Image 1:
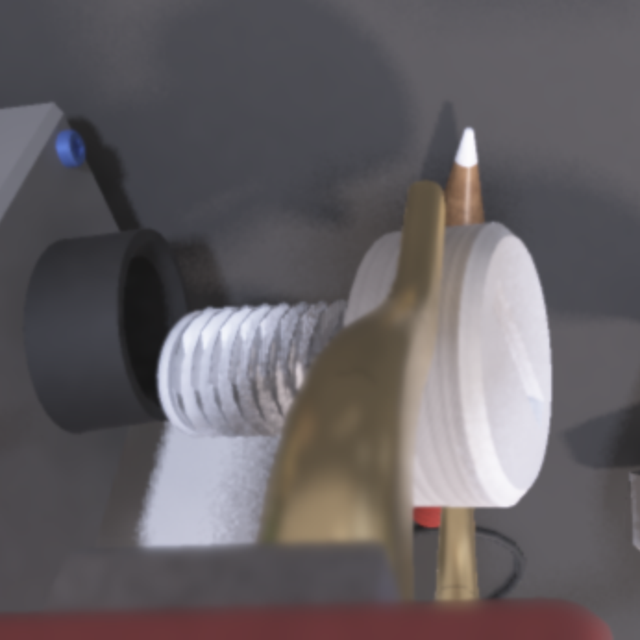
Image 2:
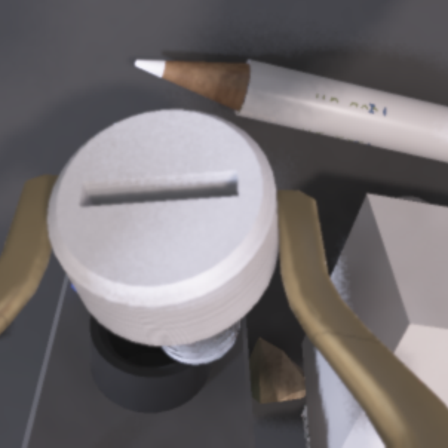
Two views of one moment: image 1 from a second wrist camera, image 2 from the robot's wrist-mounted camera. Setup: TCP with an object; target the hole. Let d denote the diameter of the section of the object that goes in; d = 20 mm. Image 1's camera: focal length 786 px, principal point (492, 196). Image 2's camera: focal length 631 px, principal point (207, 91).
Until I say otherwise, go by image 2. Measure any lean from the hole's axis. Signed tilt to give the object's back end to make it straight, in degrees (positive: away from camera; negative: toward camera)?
+18°
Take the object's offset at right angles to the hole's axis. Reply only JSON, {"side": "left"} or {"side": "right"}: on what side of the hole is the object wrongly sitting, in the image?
{"side": "right"}
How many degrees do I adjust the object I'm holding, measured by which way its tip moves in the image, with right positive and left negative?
-10°
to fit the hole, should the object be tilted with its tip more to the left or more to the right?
left
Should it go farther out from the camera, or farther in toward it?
Farther out from the camera, 1.7 mm.
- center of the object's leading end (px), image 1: (198, 372)
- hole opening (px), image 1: (159, 322)
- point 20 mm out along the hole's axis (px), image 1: (291, 303)
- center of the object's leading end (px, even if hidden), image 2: (197, 320)
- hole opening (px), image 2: (153, 321)
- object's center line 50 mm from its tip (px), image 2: (161, 197)
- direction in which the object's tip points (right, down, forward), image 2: [0.11, 0.67, 0.73]
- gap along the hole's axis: 3.3 mm
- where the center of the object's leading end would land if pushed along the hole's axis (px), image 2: (196, 330)
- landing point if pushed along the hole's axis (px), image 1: (177, 375)
